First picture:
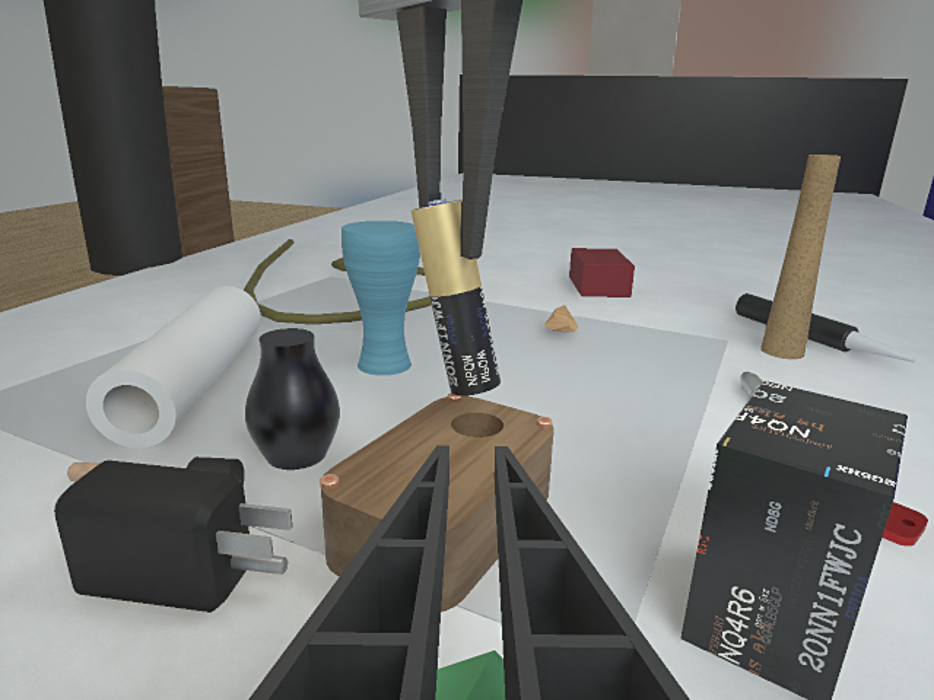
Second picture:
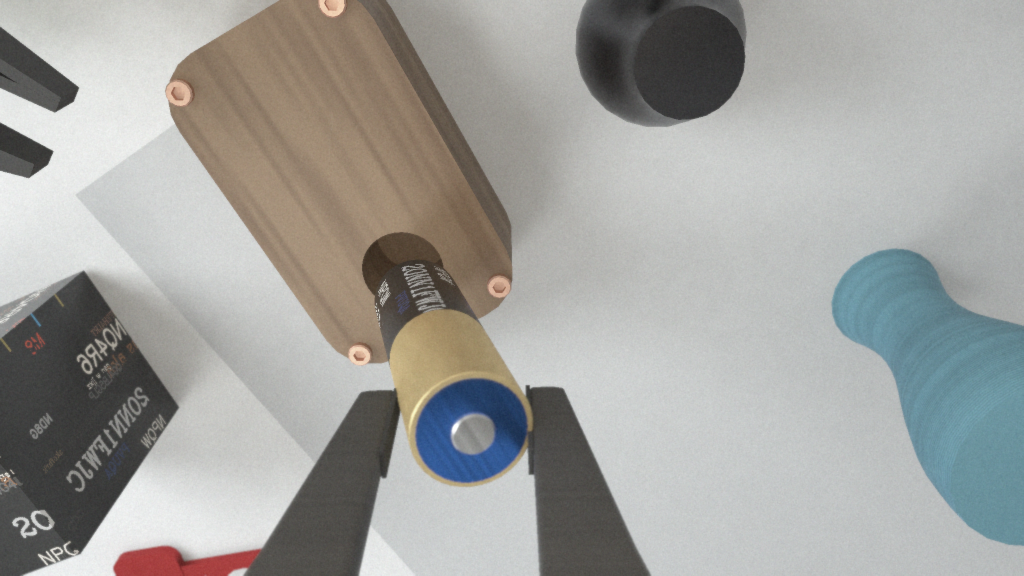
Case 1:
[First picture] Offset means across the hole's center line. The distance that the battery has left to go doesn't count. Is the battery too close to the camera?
No.

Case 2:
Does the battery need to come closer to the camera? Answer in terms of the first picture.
Yes.

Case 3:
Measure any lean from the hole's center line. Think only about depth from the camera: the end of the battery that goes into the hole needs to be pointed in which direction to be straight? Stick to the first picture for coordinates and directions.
Away from the camera

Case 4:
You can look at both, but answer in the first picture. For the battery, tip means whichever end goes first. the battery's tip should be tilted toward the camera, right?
no

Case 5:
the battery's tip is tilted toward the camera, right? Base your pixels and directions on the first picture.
yes

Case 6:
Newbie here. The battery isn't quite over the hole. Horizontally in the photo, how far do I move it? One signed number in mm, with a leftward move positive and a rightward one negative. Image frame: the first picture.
-0.8 mm

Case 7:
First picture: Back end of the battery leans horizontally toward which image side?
Left

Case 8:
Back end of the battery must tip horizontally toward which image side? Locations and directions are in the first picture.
Right
